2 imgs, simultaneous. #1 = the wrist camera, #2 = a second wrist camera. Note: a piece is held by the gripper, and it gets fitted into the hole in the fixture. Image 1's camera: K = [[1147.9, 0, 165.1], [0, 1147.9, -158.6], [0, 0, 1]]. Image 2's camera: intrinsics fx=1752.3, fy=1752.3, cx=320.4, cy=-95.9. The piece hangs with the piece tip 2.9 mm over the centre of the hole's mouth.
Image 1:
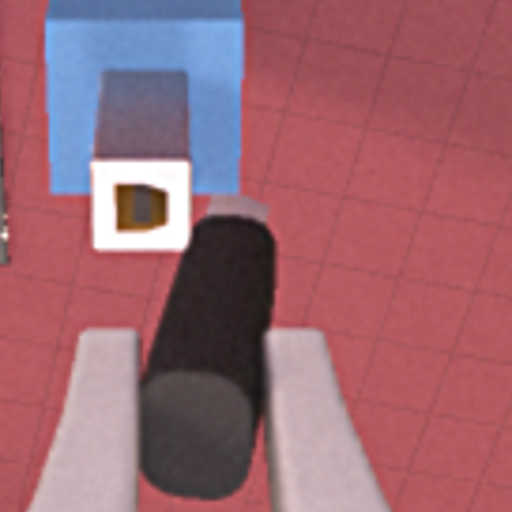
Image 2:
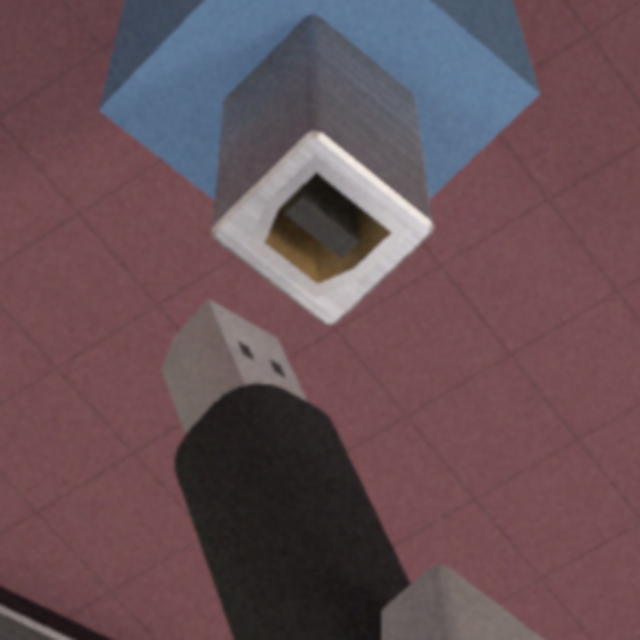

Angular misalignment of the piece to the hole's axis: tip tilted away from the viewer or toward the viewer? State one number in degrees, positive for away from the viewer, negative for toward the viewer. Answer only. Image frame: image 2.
-4
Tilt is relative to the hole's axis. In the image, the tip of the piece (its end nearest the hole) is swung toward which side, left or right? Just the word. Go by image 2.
left
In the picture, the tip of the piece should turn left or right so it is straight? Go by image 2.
right
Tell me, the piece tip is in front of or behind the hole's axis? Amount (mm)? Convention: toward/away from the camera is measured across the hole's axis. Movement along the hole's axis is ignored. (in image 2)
behind, 9.5 mm
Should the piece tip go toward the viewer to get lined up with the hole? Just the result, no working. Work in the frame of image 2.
yes
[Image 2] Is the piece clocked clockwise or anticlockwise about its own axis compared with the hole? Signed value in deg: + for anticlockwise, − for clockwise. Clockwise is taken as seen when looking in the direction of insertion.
0
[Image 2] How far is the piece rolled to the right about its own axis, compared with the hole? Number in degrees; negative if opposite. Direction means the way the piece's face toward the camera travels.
0
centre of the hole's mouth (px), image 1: [141, 207]
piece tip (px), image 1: [239, 224]
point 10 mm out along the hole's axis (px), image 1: [139, 257]
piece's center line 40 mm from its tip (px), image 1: [205, 382]
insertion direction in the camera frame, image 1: [0.00, -0.32, 0.95]
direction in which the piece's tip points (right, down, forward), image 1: [0.15, -0.05, 0.99]
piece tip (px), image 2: [214, 349]
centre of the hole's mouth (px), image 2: [322, 232]
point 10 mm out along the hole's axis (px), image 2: [324, 300]
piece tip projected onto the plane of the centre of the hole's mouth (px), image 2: [215, 329]
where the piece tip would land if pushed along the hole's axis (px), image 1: [238, 210]
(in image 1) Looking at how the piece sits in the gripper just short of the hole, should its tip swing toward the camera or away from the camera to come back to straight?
Its tip should swing 16° toward the camera.
